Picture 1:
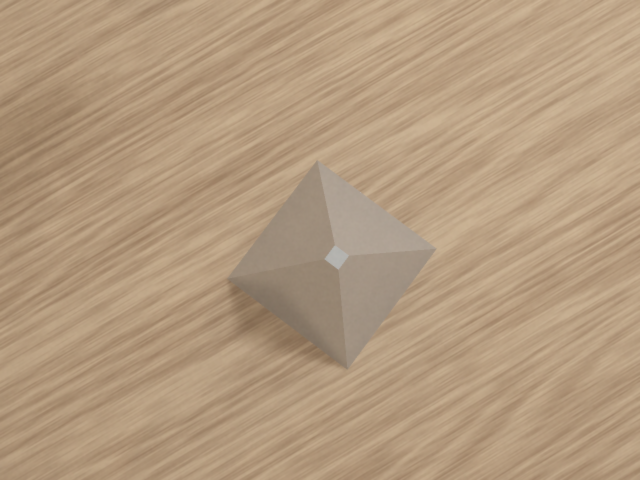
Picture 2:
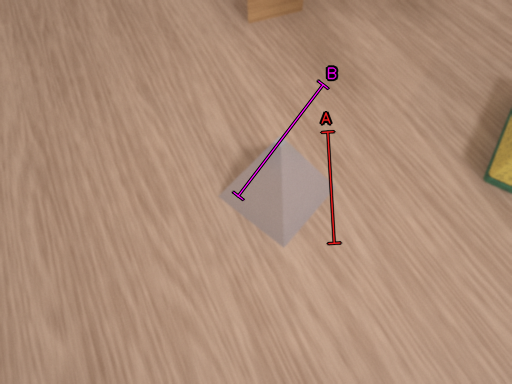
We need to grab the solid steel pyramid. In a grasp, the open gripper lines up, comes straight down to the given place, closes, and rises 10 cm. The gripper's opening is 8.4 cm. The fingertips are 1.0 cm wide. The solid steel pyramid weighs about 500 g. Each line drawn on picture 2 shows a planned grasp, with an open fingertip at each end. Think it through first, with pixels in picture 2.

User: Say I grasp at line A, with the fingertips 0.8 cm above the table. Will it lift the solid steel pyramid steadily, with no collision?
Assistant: Open fingertips: (334, 243) and (327, 132)
Way in: clear.
The fingers overlap it by 0.6 cm from their tips.
They meet a corner or a slope.
That's too steep for friction to hold.
Answer: No.
